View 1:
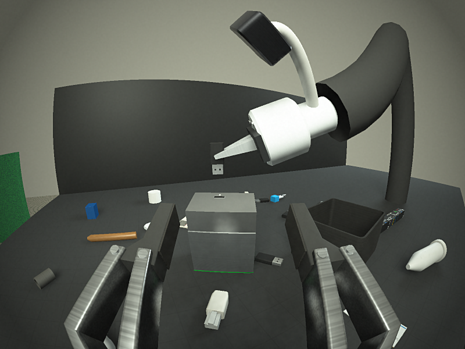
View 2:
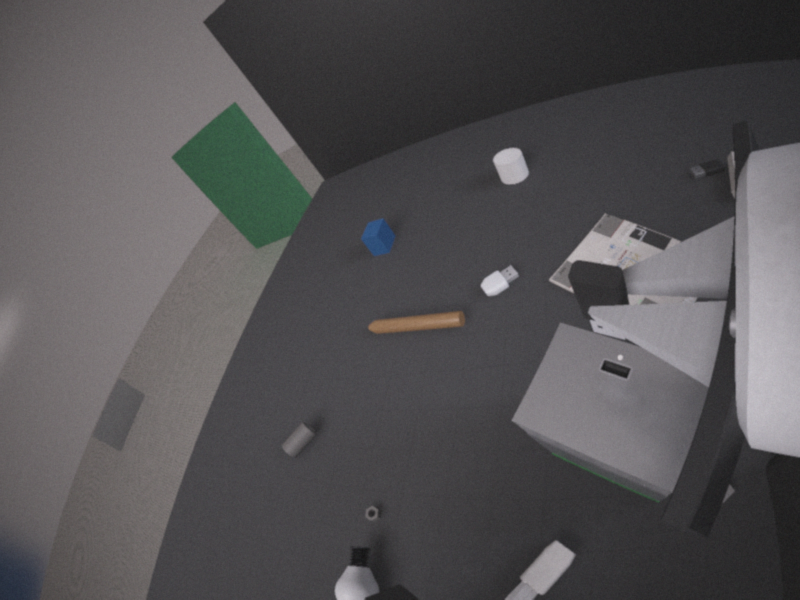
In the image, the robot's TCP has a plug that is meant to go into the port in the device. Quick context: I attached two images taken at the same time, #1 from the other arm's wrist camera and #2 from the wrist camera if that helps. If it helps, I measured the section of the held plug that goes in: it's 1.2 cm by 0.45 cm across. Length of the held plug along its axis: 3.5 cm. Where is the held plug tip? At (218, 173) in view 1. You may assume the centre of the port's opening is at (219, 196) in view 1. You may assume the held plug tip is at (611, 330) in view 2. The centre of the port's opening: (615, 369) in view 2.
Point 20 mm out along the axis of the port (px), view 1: (218, 180)
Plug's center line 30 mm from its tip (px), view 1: (216, 147)
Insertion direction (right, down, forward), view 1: [0.01, 0.95, 0.31]
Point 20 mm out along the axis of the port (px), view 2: (611, 349)
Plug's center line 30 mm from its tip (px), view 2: (598, 284)
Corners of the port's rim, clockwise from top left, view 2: (604, 359), (631, 368), (627, 379), (600, 369)
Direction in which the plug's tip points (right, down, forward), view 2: [0.57, 0.49, 0.66]
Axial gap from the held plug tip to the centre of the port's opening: 27 mm
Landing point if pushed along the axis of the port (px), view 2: (617, 359)
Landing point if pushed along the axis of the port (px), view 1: (218, 195)
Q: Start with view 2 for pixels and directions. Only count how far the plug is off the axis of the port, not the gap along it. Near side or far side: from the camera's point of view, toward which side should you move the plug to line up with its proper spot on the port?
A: Near side
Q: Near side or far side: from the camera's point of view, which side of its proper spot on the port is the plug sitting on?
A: Far side
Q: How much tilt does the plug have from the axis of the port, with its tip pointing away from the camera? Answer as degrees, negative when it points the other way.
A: 1
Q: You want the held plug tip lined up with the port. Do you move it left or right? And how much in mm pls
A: Left, 1 mm
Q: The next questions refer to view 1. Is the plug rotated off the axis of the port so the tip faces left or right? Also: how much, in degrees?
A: Right, 1 deg
